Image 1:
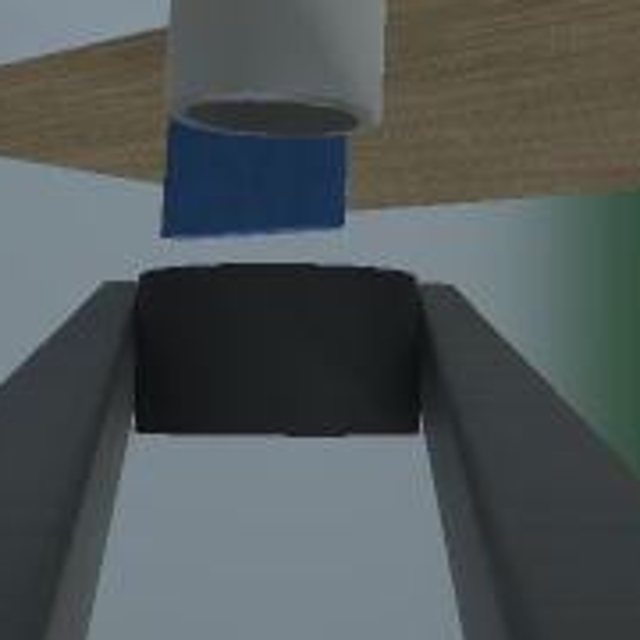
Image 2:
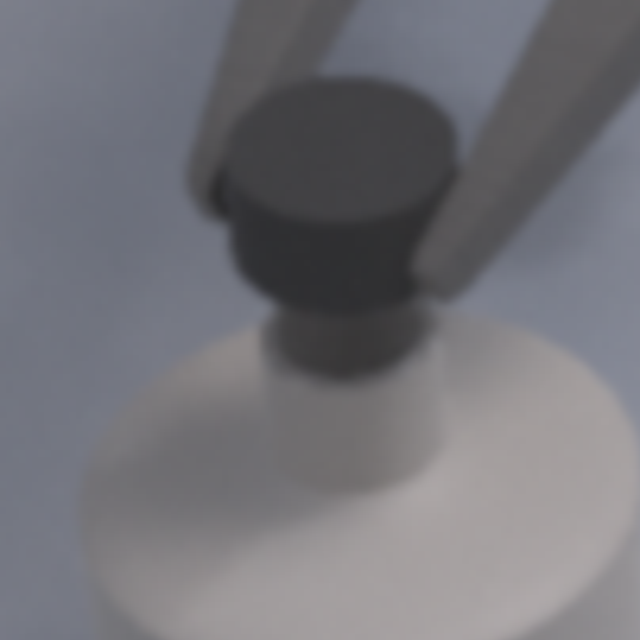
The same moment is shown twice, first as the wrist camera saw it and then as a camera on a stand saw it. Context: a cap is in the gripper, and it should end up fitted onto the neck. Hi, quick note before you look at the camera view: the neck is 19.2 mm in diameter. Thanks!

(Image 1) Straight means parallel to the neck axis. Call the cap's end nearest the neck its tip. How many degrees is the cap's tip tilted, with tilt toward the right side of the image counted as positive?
-2°

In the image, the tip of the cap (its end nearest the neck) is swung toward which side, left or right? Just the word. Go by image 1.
left
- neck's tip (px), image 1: x=271, y=118
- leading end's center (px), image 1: x=278, y=275
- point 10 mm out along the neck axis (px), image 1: x=265, y=232
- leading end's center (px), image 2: x=345, y=243
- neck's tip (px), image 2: x=349, y=330
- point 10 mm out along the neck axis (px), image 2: x=343, y=259
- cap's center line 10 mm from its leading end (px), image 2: x=343, y=170
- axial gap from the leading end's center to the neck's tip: 14 mm
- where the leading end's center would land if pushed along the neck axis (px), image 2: x=354, y=340
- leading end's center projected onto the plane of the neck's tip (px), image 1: x=286, y=121

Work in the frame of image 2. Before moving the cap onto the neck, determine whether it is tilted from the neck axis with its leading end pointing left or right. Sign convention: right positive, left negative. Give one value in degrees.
-2
